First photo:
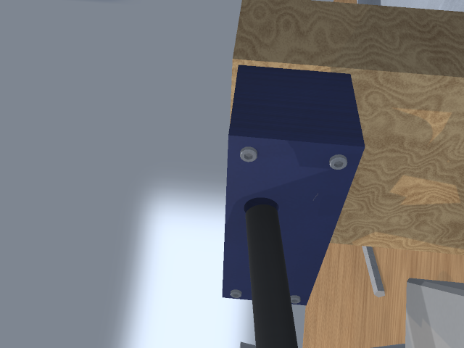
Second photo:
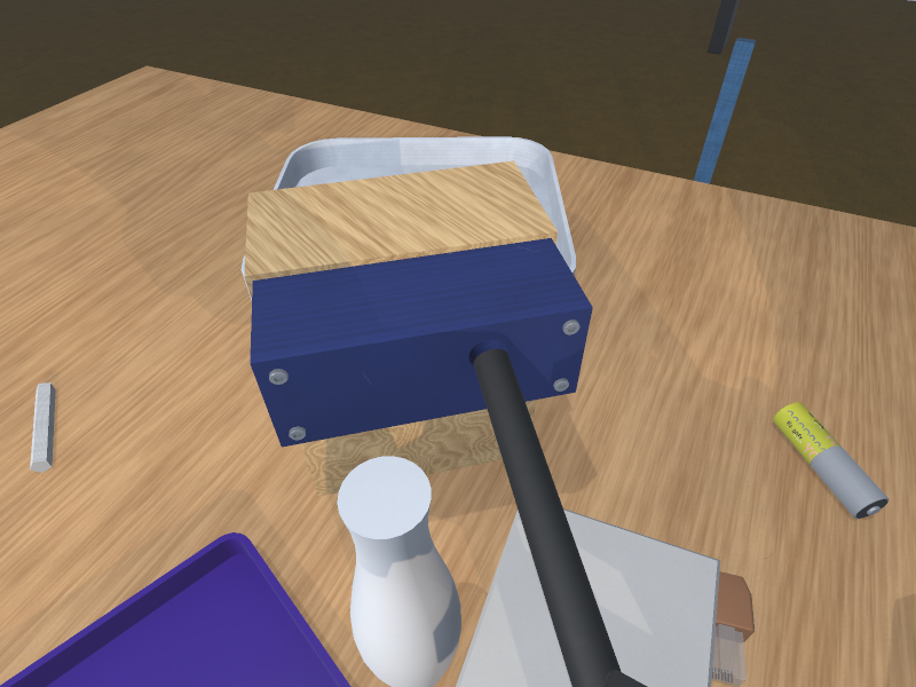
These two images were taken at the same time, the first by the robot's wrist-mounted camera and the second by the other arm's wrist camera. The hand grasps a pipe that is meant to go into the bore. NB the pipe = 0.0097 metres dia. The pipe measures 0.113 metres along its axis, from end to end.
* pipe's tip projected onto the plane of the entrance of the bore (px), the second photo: [488, 354]
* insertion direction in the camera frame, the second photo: [-0.22, -0.68, 0.69]
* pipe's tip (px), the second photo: [491, 360]

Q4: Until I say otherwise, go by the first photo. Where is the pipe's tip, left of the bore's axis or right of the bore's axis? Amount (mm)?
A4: right, 0.1 mm
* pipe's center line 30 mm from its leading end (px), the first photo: [272, 312]
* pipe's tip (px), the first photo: [261, 214]

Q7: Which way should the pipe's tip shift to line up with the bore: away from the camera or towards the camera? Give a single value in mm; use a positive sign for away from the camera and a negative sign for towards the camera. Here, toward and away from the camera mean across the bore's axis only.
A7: 0.2
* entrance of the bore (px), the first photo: [261, 208]
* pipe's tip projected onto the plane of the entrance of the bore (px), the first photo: [261, 208]
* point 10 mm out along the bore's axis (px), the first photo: [260, 236]

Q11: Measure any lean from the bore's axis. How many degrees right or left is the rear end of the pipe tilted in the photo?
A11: 7° right.

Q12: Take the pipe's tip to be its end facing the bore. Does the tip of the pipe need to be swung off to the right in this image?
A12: Yes.
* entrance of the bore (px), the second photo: [488, 354]
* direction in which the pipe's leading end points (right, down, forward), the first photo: [-0.05, -0.72, 0.69]
